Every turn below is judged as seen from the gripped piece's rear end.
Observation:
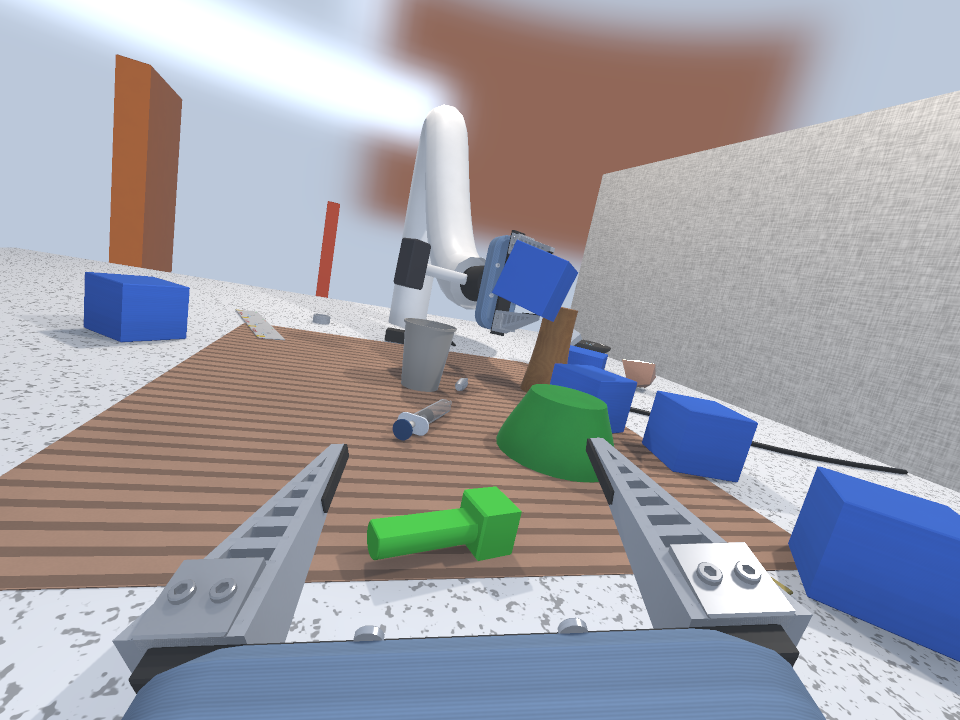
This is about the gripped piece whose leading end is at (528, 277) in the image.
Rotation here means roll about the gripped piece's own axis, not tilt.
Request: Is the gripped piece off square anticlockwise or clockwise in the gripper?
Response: Anticlockwise
